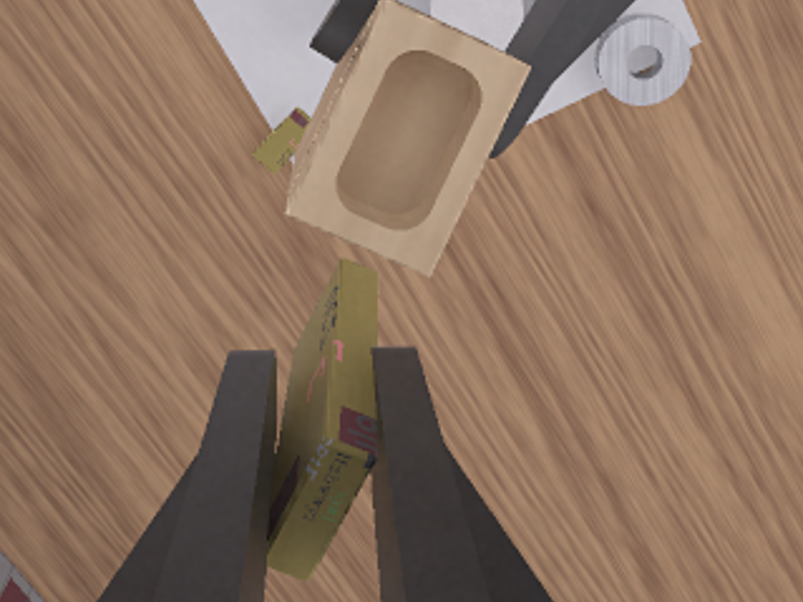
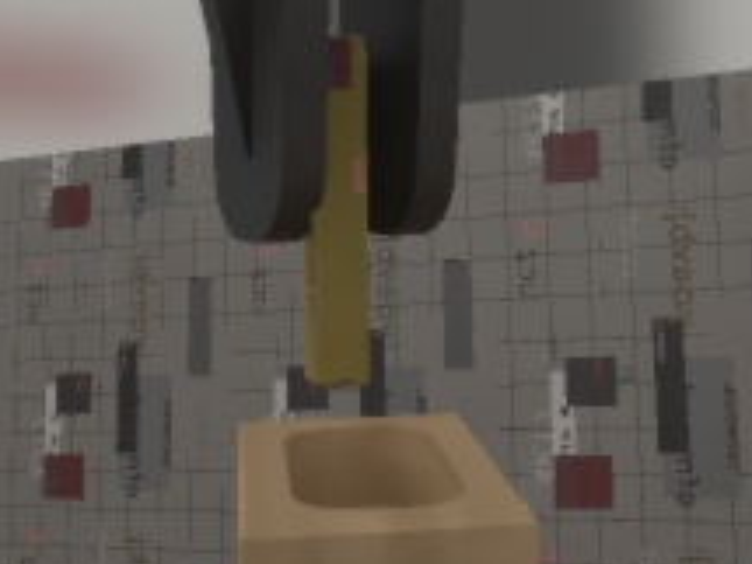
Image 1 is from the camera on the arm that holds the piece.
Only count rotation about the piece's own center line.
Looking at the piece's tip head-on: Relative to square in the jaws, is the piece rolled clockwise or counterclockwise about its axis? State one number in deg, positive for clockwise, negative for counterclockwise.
-24
